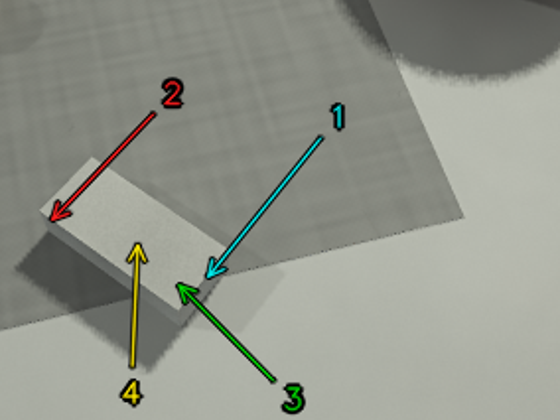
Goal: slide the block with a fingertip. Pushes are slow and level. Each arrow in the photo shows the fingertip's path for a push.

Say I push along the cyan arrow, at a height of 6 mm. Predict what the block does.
It slides, and turns clockwise by about 20° (seen from above).
